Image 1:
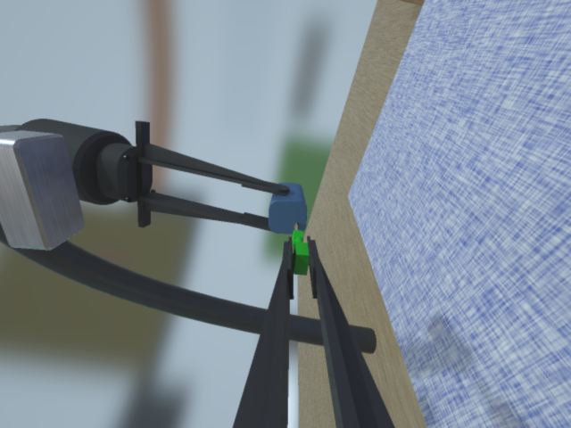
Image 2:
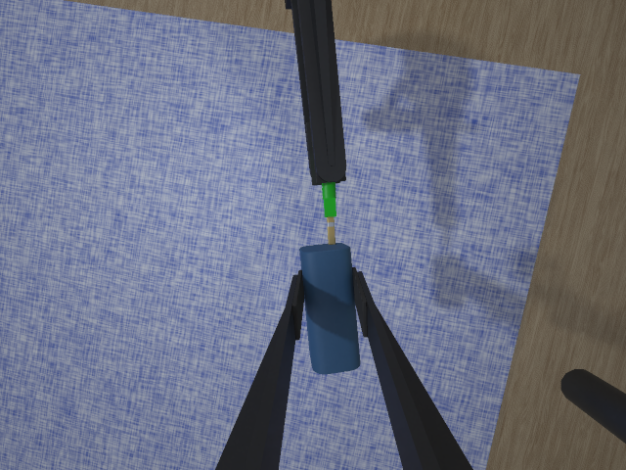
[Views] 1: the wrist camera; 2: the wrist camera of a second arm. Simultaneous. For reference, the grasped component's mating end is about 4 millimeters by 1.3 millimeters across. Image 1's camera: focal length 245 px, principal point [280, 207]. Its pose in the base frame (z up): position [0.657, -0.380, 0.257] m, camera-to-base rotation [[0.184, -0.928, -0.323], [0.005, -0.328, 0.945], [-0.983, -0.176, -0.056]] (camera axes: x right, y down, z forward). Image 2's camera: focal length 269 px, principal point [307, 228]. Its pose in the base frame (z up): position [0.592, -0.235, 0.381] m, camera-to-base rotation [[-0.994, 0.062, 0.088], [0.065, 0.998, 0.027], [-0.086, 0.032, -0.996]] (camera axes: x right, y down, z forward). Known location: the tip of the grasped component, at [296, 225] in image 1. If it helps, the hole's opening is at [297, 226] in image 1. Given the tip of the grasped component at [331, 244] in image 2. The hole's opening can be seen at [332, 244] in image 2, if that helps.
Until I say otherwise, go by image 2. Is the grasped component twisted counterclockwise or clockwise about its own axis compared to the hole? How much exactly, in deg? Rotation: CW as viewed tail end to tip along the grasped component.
Can't tell exactly from this view: somewhere between 12° clockwise and 29° counterclockwise. I'd look again from closer, or from another side.
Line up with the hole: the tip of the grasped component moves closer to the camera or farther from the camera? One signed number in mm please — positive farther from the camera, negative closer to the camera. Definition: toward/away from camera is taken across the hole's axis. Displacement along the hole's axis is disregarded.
1.0
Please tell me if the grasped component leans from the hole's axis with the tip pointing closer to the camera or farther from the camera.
closer
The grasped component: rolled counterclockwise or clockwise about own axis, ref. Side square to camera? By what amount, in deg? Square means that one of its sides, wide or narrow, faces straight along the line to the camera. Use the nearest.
Hard to tell from this view: probably between 23° clockwise and 39° counterclockwise. I'd look again from closer, or from another side.
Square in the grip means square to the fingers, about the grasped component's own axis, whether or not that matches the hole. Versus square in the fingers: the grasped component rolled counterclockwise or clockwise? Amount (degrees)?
Unclear from this view: somewhere between 42° clockwise and 1° clockwise. A closer look or another angle would help.
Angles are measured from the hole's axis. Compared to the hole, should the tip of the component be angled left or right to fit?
Right.
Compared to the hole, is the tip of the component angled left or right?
Left.
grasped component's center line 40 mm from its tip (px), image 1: [300, 254]
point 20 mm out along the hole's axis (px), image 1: [298, 237]
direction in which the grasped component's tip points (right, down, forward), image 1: [0.00, -0.33, 0.94]
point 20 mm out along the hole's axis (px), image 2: [329, 207]
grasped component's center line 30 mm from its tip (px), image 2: [328, 189]
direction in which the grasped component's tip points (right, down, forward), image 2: [0.06, 1.00, 0.02]
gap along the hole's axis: 0.2 mm
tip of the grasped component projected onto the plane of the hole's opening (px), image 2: [331, 244]
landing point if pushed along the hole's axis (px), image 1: [295, 225]
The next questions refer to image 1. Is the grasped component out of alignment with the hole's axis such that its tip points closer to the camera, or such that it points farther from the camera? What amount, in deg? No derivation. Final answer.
closer, 3°
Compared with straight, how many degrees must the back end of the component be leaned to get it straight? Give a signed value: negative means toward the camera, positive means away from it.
-3°
